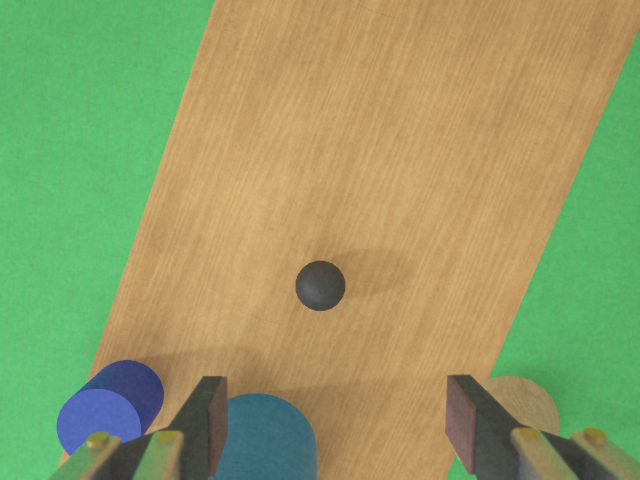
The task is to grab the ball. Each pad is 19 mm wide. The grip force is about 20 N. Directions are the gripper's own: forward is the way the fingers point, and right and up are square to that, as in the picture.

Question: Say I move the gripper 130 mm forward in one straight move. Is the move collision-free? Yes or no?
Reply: Yes
